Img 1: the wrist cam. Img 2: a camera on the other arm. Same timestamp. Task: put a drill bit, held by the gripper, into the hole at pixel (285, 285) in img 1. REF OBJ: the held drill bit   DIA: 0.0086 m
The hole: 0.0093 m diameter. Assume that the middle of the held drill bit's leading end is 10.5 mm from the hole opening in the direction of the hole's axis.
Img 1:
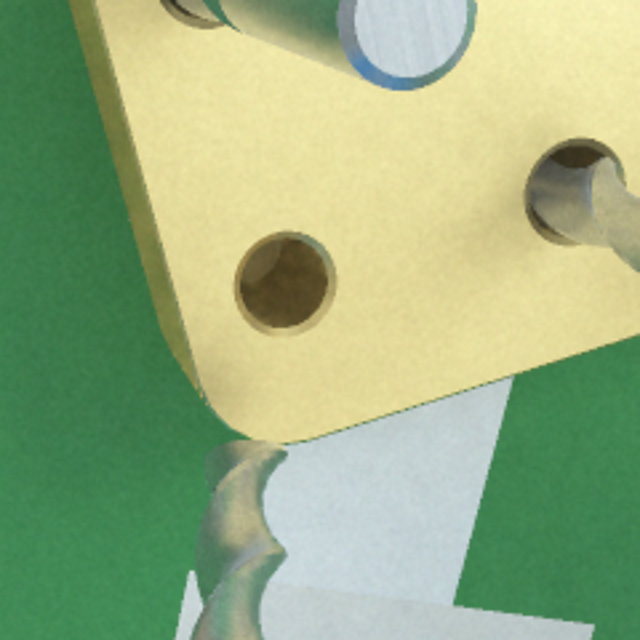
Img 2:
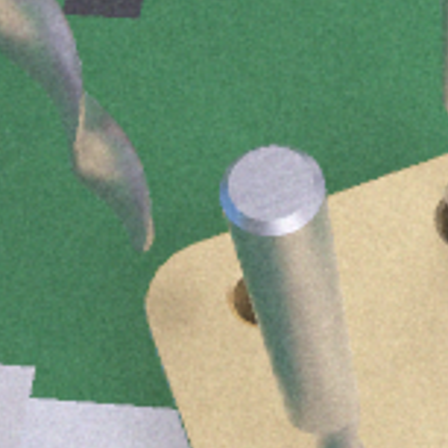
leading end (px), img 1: (245, 457)
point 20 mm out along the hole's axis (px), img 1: (329, 326)
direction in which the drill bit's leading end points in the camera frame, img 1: [0.07, -0.56, 0.83]
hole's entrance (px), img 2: (264, 293)
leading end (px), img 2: (140, 228)
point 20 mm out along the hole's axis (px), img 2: (243, 217)
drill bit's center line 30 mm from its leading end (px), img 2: (44, 56)
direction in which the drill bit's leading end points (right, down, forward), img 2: [0.22, 0.49, 0.84]
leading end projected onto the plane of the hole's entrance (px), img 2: (157, 267)
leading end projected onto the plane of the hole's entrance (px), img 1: (227, 429)
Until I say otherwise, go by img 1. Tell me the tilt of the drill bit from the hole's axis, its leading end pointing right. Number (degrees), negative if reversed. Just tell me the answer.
11
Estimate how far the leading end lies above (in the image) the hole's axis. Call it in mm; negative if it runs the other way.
-15.1
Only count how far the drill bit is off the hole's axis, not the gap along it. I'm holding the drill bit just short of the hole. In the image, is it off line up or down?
down
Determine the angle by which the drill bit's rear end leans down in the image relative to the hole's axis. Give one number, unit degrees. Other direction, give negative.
9
